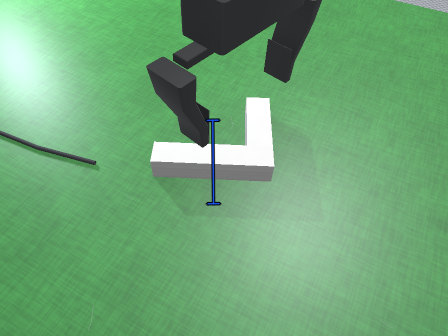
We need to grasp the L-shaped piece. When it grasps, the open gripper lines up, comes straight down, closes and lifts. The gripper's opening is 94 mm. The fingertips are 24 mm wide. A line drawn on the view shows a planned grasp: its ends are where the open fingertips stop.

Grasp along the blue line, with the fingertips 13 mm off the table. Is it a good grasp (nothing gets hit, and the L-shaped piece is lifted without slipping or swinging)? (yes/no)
yes
